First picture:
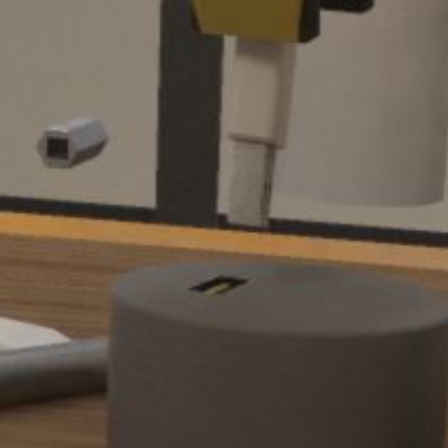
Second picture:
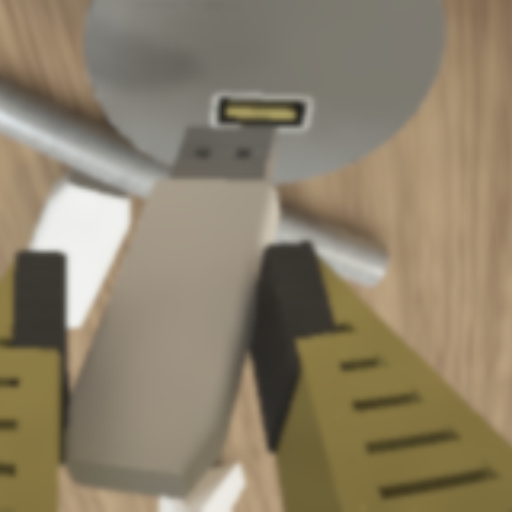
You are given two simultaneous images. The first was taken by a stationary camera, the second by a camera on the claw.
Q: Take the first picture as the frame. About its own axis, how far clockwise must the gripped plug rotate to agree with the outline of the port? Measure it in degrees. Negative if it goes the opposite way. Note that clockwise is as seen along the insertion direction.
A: 12.8
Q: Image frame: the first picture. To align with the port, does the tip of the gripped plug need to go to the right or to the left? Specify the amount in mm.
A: Left, 3.6 mm
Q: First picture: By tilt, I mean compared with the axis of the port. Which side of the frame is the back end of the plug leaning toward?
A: Right
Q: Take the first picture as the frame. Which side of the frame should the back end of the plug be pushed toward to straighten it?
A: Left
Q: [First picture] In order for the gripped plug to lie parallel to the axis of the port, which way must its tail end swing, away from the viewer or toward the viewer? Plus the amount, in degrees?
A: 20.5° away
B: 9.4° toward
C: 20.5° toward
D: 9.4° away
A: B
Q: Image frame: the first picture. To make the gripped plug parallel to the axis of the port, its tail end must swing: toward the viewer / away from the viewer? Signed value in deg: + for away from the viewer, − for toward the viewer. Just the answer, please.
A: -9.4
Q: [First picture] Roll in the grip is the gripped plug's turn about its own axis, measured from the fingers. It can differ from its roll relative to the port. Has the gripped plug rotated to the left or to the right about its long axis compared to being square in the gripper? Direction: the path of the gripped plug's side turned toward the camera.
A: Right
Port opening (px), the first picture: (220, 285)
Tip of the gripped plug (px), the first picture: (247, 226)
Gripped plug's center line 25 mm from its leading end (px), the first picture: (266, 52)
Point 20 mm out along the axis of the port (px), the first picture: (225, 146)
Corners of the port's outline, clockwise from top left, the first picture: (185, 290), (219, 276), (253, 280), (220, 294)
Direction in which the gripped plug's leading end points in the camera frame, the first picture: [-0.13, 0.98, 0.14]
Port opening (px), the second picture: (261, 112)
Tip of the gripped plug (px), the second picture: (233, 138)
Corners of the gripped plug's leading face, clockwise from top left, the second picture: (186, 125), (276, 124), (279, 150), (191, 150)
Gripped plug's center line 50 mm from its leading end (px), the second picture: (134, 456)
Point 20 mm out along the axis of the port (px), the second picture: (264, 213)
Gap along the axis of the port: 8.3 mm
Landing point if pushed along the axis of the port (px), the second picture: (232, 98)
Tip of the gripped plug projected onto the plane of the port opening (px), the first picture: (245, 282)
